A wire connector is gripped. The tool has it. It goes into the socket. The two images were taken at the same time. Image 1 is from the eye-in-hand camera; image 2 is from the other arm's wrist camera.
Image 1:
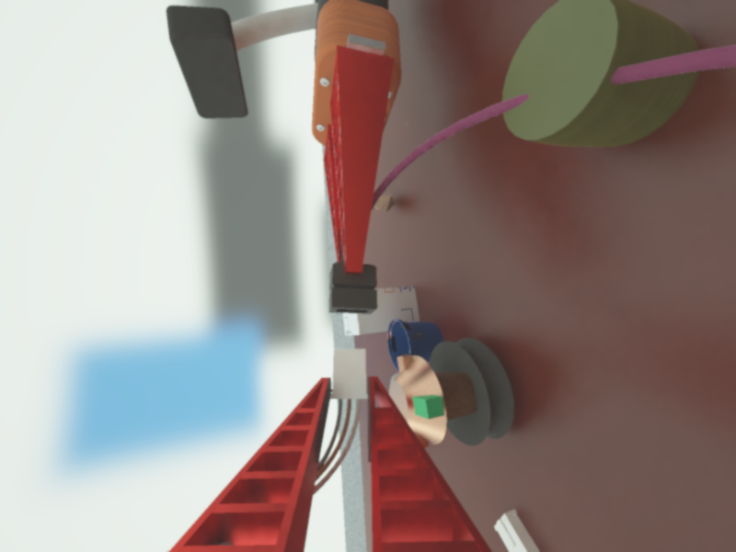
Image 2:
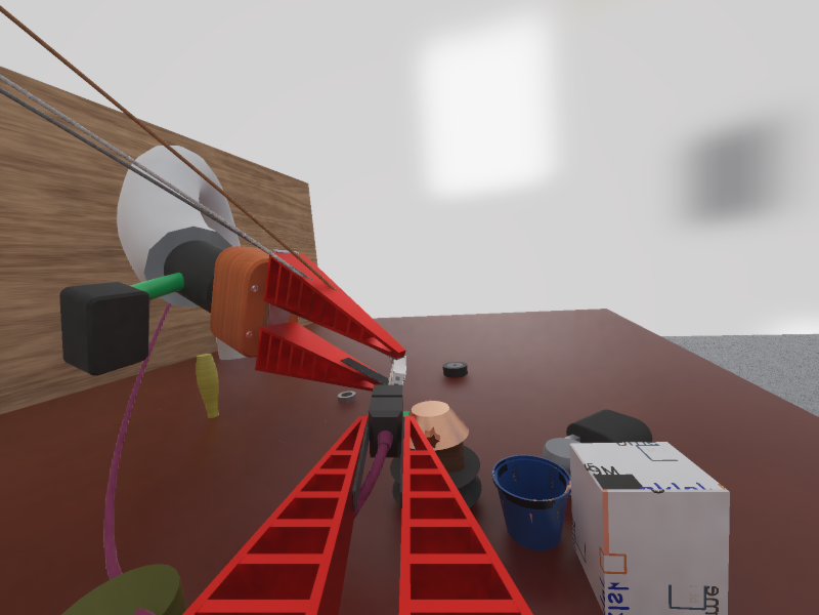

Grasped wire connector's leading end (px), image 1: [350, 349]
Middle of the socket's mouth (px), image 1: [352, 311]
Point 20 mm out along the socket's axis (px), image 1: [352, 351]
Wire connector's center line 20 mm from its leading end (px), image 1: [349, 392]
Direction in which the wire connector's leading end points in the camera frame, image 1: [-0.01, -0.95, 0.32]
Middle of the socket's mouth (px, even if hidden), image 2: [388, 405]
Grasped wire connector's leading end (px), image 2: [396, 385]
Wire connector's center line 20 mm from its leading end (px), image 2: [397, 369]
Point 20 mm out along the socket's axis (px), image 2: [391, 385]
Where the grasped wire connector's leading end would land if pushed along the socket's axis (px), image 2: [394, 404]
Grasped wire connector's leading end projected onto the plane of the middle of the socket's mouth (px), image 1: [350, 312]
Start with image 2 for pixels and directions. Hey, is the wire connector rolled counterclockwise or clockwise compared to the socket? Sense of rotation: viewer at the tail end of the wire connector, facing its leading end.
Counterclockwise
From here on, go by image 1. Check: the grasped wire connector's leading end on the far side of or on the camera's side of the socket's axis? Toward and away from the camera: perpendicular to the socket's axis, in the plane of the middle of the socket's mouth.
Far side
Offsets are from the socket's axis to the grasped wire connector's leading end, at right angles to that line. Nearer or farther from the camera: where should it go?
nearer
